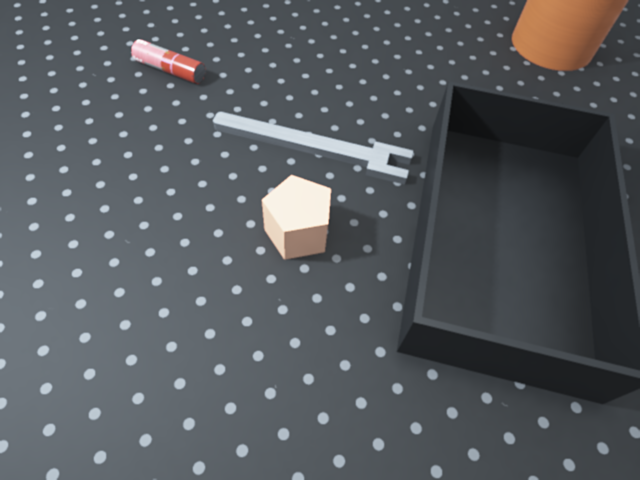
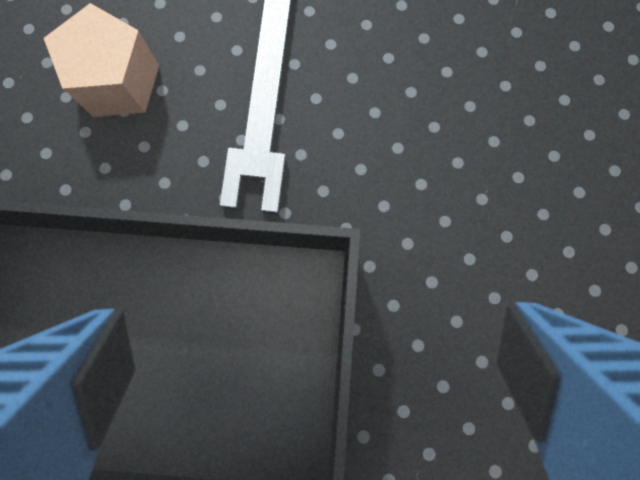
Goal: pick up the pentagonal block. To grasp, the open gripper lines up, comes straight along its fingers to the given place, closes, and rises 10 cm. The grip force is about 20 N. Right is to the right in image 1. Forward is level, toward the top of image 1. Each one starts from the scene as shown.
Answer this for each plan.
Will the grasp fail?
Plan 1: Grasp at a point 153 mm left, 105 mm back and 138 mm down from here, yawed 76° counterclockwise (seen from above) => No.
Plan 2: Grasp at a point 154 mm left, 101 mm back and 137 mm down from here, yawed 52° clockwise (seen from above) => No.
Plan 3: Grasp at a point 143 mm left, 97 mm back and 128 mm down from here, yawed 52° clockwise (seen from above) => Yes.
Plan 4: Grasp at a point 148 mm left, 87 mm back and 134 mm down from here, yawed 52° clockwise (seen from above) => No.
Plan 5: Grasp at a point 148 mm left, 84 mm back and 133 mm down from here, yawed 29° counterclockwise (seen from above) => No.
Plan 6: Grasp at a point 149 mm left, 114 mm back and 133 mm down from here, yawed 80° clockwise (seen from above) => Yes.
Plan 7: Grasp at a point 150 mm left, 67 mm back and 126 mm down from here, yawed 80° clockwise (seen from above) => Yes.
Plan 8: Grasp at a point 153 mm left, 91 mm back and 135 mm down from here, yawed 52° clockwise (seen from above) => No.
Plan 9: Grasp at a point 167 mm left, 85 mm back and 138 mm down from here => No.
